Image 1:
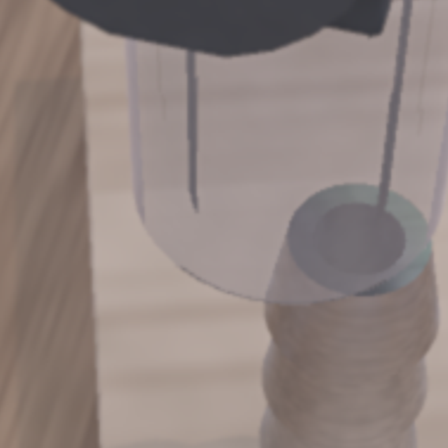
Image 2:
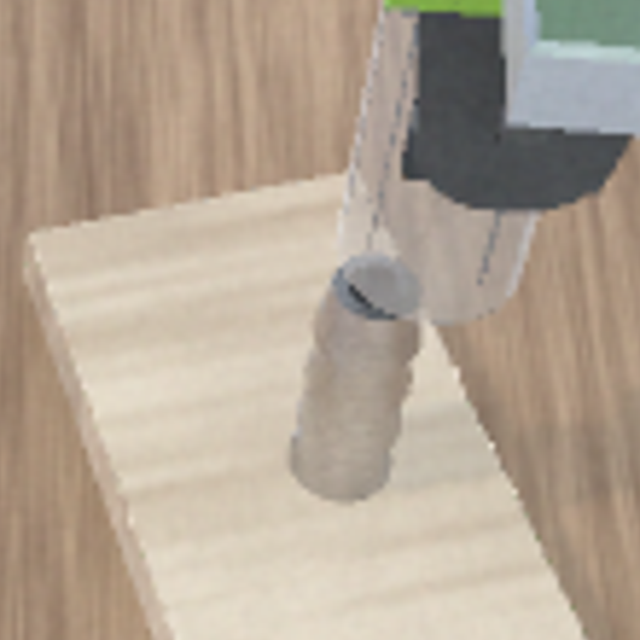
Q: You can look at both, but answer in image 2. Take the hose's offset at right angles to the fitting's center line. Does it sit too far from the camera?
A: Yes.

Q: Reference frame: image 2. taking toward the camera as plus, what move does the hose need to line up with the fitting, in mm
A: +1.3 mm

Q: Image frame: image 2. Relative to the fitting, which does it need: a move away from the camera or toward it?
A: toward

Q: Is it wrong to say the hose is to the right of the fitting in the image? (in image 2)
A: No

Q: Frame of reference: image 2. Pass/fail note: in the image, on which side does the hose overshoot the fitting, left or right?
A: Right

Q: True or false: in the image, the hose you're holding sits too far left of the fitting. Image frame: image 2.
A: False
